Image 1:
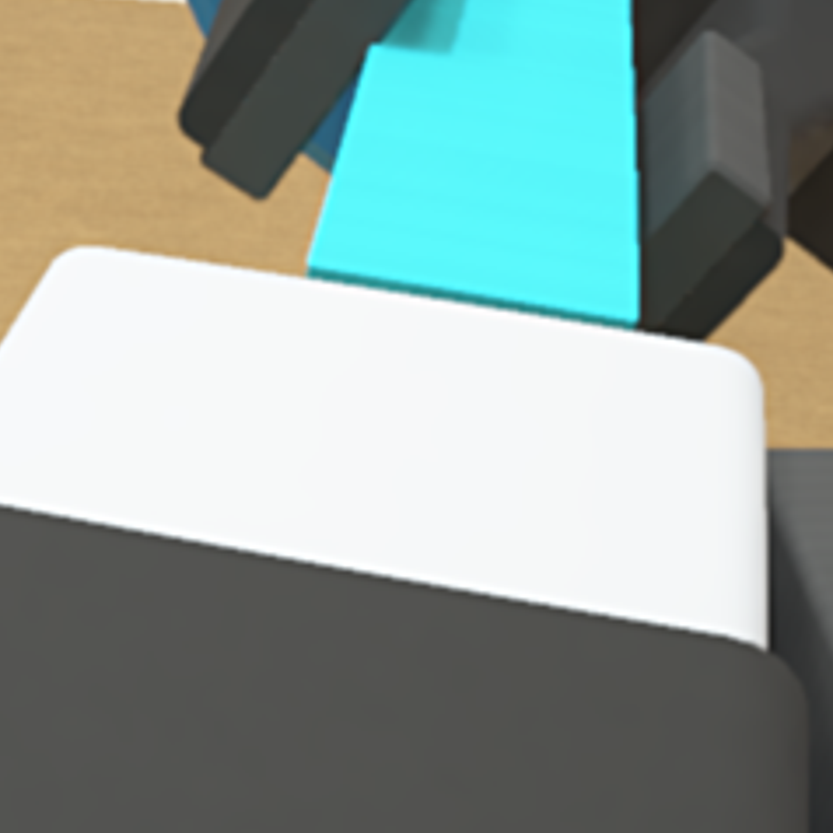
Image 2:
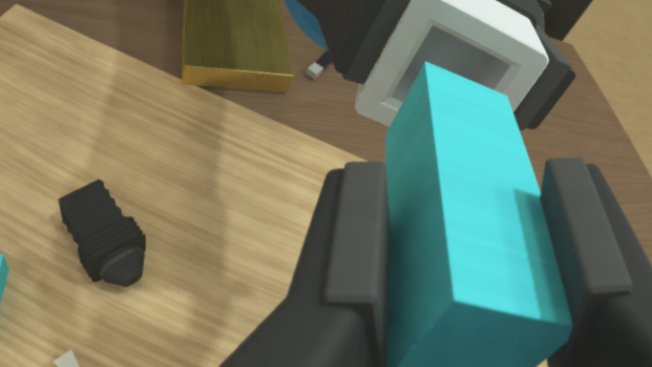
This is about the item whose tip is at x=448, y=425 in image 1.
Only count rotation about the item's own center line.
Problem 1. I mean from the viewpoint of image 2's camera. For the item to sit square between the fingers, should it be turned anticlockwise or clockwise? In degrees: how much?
Anticlockwise, 27°

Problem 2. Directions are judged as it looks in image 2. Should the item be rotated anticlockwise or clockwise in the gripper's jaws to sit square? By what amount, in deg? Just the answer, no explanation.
Anticlockwise, 27°

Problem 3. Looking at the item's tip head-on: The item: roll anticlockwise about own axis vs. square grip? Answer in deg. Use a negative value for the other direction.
27
